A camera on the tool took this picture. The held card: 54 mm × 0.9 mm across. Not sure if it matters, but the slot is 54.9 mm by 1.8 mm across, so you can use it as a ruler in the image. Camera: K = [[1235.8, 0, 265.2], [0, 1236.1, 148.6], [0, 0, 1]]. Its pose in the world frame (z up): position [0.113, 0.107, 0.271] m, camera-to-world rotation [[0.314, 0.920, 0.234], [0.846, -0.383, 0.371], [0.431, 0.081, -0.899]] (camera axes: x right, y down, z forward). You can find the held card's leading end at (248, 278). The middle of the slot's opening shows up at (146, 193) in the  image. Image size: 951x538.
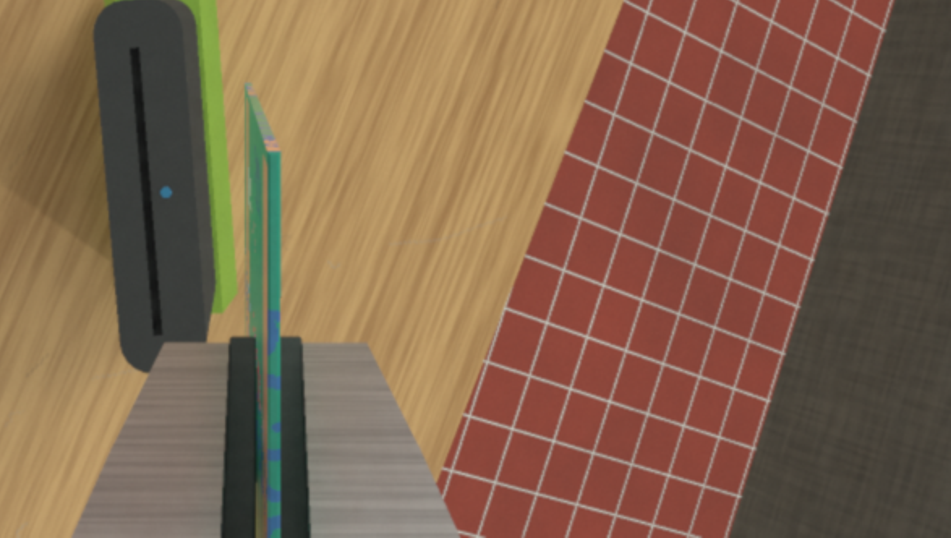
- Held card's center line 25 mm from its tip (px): (252, 323)
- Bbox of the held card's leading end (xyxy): [244, 93, 251, 458]
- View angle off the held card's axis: 12.2°
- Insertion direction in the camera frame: [0.00, -0.12, 0.99]
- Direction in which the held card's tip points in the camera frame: [-0.03, -0.11, 0.99]

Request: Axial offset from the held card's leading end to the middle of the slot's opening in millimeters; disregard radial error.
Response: Can't tell exactly from nearly end-on: roughly 55 to 79 mm. A side view would settle it.
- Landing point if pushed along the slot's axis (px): (252, 203)

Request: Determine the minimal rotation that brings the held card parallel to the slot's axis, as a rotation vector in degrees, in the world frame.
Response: [2, 0, 0]

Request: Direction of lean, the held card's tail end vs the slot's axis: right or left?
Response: Right

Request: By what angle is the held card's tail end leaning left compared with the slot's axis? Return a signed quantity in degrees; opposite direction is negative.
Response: -1.9

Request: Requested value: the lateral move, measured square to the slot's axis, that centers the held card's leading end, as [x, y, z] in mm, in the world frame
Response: [-8.0, -16.3, -8.5]

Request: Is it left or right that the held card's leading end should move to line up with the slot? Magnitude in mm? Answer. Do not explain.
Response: Left, 20 mm

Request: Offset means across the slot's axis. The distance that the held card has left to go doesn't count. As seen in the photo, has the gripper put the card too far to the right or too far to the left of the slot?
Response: It has put it too far to the right.

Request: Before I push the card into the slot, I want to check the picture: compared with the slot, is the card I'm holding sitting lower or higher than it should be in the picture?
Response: lower

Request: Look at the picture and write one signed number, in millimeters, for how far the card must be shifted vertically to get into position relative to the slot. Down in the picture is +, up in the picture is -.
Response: -2 mm

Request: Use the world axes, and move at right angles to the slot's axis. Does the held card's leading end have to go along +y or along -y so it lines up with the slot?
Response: -y

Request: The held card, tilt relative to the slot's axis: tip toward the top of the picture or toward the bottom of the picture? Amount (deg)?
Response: Down, 0.9°

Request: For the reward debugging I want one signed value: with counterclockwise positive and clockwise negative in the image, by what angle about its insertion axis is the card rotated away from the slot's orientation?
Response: -4.0°

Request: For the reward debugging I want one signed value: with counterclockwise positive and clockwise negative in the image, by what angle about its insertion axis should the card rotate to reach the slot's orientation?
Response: 4.0°
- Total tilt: 2.1°
